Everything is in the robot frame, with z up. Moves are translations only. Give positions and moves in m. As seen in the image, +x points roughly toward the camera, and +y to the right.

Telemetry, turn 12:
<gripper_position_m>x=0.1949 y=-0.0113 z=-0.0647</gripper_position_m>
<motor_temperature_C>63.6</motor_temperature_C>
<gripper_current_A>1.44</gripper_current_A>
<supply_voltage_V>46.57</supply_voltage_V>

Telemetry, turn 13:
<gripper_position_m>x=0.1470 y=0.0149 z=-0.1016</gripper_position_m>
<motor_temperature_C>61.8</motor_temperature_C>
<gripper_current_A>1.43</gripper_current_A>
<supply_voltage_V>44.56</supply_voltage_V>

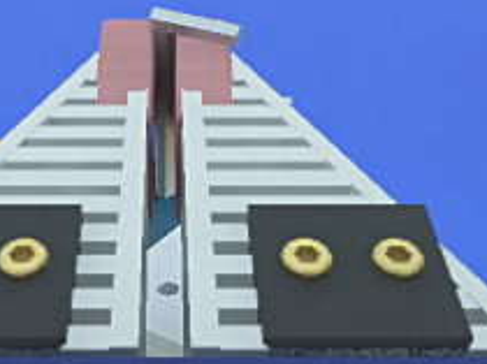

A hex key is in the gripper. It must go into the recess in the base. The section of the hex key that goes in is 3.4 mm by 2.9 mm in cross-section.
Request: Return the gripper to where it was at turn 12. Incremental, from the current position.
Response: x=0.0479 y=-0.0262 z=0.0369
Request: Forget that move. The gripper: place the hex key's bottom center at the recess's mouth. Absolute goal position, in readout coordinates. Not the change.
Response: x=0.1471 y=0.0151 z=-0.1196
